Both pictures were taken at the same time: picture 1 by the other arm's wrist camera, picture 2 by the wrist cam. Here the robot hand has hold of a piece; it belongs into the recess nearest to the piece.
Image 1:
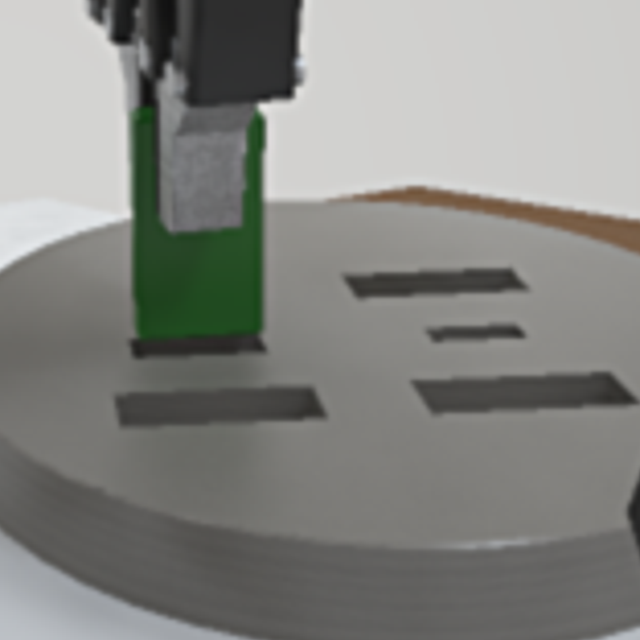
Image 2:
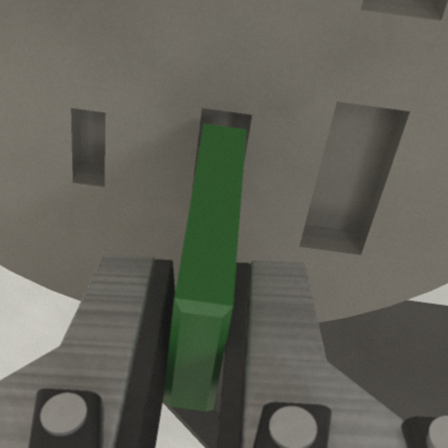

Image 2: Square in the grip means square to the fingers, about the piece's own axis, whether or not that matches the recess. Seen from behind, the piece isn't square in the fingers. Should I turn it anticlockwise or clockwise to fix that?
anticlockwise
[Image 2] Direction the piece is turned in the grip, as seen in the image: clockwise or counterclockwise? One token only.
clockwise
